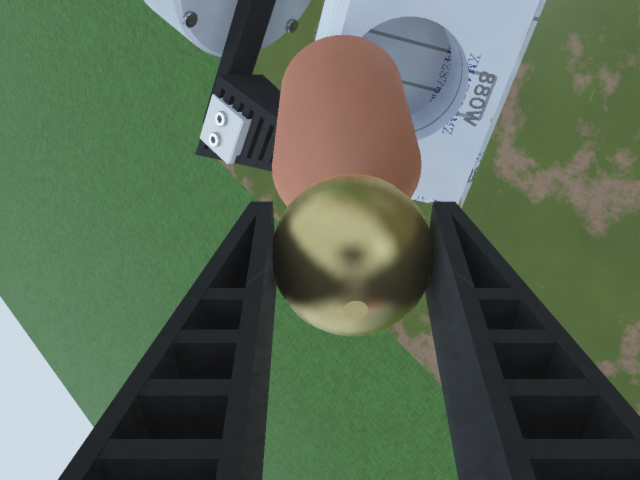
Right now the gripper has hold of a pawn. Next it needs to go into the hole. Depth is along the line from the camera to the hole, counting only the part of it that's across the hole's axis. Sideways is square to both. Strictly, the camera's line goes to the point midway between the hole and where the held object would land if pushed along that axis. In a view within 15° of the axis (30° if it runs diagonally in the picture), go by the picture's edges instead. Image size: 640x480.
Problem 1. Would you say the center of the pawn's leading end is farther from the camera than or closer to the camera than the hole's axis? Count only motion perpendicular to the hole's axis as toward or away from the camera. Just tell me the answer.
Closer

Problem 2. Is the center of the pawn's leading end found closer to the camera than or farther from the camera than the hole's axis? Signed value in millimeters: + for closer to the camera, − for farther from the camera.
8

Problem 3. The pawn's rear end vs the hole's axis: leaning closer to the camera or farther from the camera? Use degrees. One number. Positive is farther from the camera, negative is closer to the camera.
6

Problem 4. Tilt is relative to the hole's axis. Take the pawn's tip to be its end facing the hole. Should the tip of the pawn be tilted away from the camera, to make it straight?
Yes

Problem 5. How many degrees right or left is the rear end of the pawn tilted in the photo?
5° left.
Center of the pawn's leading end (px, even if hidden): (341, 94)
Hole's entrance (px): (405, 82)
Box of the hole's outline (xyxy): [342, 16, 468, 142]
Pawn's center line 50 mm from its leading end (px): (349, 222)
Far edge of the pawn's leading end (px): (363, 141)
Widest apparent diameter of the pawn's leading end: 117 px
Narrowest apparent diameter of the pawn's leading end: 109 px
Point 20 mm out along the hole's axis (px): (419, 108)
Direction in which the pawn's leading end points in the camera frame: [0.00, -0.60, 0.80]
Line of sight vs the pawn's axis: 24°
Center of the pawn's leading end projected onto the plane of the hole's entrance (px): (338, 79)
